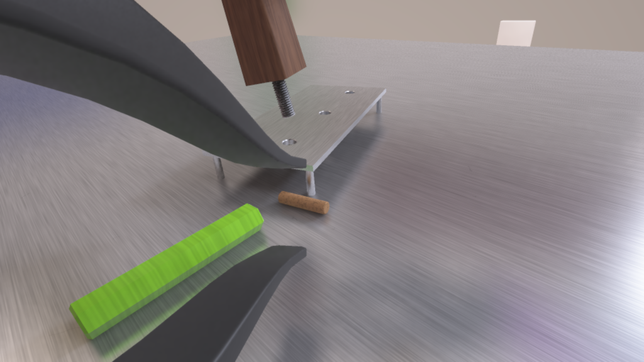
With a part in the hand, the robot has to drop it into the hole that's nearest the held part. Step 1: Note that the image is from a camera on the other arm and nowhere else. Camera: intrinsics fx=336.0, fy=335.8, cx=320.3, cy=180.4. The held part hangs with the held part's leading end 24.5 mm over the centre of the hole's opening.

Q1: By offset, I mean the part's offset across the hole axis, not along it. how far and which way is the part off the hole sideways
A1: 1.5 mm right

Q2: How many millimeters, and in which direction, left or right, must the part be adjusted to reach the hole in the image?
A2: 1.5 mm, left

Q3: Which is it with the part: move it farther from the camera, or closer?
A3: Move it farther from the camera, 20.2 mm.

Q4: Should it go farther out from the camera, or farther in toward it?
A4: Farther out from the camera, 20.2 mm.

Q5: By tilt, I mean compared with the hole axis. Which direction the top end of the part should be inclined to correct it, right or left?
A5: It should be inclined to the right.

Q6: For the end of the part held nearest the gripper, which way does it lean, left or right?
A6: left

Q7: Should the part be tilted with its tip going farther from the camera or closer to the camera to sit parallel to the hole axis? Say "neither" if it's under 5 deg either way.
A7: neither
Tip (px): (288, 115)
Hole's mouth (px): (289, 141)
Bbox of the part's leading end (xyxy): [282, 113, 295, 118]
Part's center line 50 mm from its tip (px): (260, 22)
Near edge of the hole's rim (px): (289, 144)
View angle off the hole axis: 67 deg
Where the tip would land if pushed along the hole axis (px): (293, 154)
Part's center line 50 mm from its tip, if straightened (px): (277, 19)
